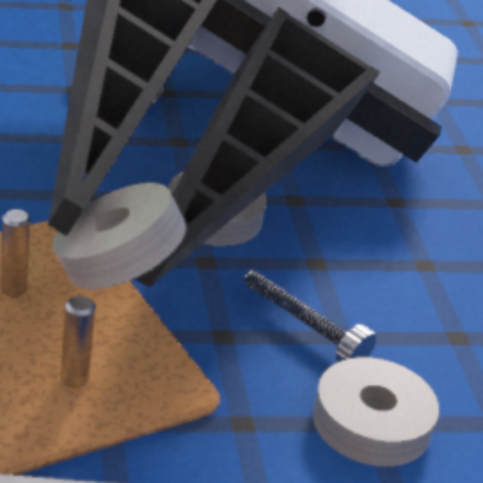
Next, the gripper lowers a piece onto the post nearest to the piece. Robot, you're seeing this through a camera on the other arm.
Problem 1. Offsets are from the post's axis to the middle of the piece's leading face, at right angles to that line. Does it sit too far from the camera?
Yes.

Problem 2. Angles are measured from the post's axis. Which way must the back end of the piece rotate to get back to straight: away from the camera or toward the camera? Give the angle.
Toward the camera, 8°

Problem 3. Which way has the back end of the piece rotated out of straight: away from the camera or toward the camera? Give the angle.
Away from the camera, 8°

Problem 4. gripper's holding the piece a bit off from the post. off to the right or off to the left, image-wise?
to the right

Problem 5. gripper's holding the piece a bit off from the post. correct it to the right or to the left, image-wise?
to the left

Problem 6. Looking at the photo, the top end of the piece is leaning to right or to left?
left

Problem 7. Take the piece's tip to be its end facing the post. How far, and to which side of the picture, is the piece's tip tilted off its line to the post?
30° to the right

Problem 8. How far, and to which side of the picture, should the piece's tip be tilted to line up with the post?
30° to the left
